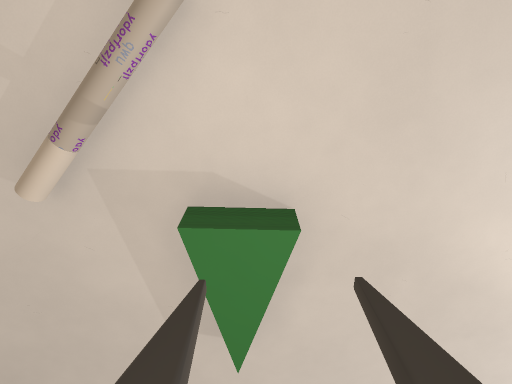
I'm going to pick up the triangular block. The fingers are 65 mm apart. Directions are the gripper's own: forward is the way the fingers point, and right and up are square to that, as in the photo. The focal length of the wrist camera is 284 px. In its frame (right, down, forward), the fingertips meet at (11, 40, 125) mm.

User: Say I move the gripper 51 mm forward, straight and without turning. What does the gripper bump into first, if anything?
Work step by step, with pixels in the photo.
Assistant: Path of the gripper's tip: (280, 283) to (272, 226)
Height above the table: 64 mm to 13 mm
After 37 mm, a finger hits the triangular block at (215, 235).
Answer: The triangular block
